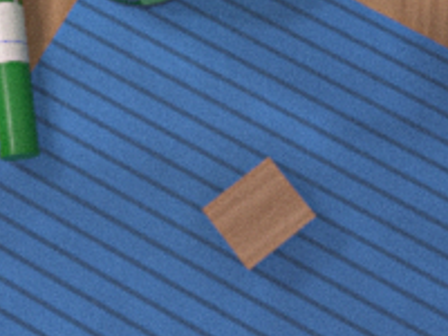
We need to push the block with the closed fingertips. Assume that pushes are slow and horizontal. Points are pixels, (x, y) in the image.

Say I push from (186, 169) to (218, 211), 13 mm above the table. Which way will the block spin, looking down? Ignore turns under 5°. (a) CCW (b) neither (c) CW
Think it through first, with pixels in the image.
In the image, it goes mostly down.
The center of mass is at (258, 213).
The push's line passes left of the center of mass.
Pushing down, left of the center of mass, turns it counterclockwise.
Answer: a
